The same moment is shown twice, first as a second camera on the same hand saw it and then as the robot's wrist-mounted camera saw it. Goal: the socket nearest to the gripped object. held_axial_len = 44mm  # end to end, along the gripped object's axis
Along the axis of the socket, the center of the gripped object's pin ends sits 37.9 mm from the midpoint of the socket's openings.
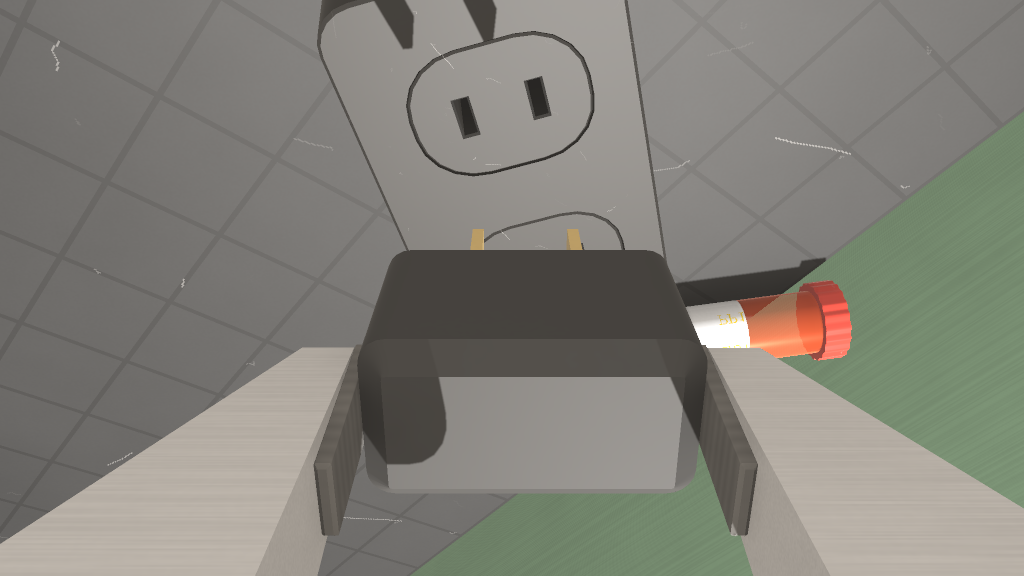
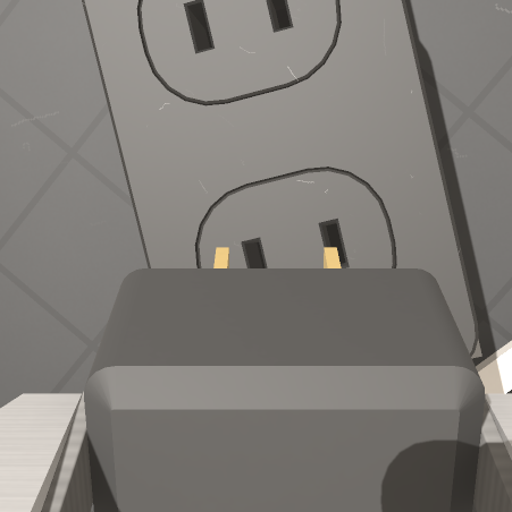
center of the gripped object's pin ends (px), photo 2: [276, 270]
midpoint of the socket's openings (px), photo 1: [501, 108]
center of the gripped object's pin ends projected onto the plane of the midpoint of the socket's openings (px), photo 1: [498, 102]
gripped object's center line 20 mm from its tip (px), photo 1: [527, 315]
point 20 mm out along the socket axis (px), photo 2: [284, 257]
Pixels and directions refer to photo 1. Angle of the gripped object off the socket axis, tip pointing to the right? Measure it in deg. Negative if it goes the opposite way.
3.0
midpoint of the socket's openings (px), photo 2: [294, 254]
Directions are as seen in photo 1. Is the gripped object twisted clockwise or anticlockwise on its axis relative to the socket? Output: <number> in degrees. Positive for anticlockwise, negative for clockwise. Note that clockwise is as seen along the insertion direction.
-14.6
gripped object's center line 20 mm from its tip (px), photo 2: [279, 343]
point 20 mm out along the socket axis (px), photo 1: [514, 178]
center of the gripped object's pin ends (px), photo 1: [525, 249]
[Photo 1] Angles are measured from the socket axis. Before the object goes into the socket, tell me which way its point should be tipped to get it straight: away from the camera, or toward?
Toward
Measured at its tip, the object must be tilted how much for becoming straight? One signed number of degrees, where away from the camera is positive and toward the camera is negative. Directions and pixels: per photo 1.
-19.8°
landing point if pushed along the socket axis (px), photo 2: [298, 261]
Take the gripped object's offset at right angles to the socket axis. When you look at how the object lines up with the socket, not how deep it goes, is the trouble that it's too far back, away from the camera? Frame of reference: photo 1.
No
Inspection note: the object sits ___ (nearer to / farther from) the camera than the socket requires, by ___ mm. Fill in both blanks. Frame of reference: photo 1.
Nearer to, 1.2 mm
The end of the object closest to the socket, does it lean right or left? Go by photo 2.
It leans left.
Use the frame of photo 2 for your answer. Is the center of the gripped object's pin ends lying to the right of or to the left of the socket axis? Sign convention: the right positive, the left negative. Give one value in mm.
0.5
